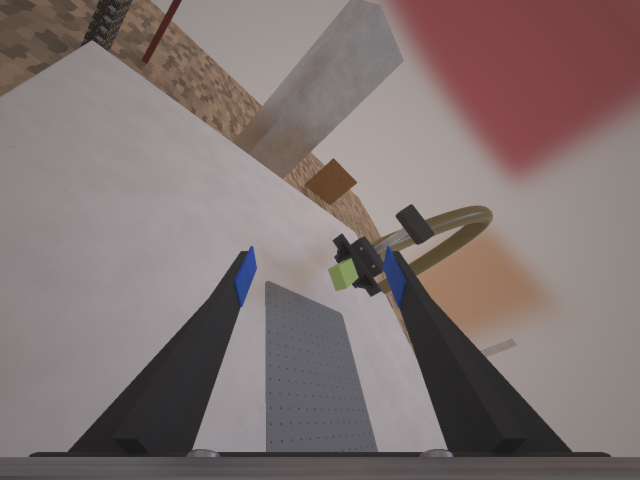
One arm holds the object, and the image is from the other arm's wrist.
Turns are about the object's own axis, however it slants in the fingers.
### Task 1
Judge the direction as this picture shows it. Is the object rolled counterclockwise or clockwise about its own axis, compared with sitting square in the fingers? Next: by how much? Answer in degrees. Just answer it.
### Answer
clockwise, 15 degrees
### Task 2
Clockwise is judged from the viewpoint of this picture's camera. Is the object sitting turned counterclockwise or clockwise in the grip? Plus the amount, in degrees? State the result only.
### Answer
clockwise, 15 degrees
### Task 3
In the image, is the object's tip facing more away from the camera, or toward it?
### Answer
toward
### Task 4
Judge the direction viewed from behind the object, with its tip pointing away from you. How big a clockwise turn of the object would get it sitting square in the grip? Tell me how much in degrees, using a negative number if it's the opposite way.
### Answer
15
